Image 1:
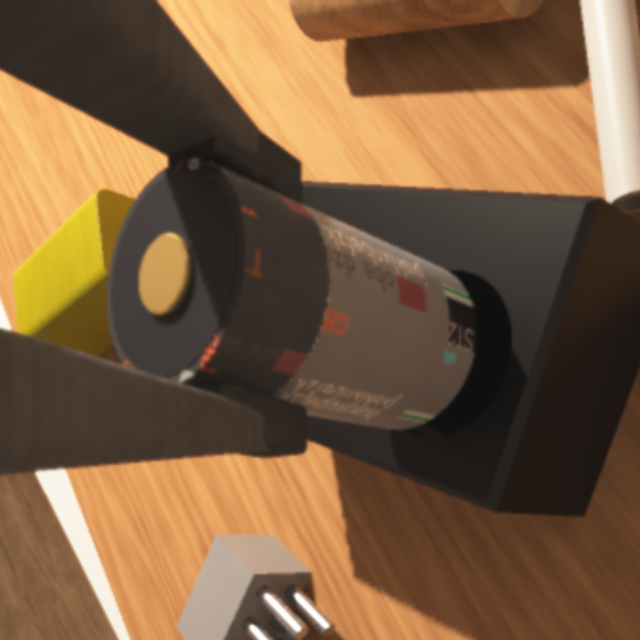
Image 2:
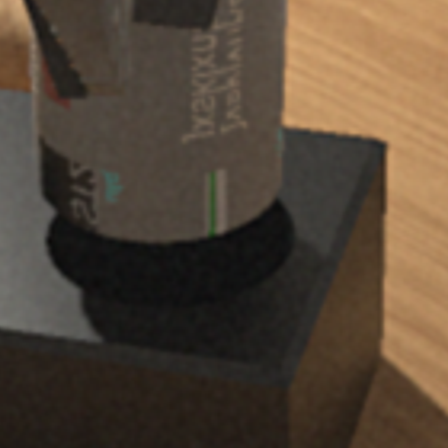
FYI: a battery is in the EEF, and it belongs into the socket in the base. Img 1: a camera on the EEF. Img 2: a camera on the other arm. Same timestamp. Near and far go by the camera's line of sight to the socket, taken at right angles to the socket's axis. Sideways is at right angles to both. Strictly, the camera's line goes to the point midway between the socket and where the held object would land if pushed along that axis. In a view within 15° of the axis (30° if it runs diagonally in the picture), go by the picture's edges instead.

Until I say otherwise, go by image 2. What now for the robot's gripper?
Tilt the battery's tail end 2° left, pivoting on its tip. Shift the battery 1 mm right. Then slide it straight in.
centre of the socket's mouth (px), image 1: [438, 354]
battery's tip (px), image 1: [404, 348]
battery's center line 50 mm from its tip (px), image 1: [222, 292]
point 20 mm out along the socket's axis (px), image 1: [378, 337]
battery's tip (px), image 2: [159, 174]
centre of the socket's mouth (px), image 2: [170, 233]
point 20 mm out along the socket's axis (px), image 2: [165, 108]
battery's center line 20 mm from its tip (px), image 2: [159, 43]
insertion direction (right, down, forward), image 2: [-0.01, 0.84, 0.55]
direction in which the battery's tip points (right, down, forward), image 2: [-0.05, 0.84, 0.54]
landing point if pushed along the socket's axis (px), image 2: [161, 234]
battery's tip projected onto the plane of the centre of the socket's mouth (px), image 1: [433, 356]
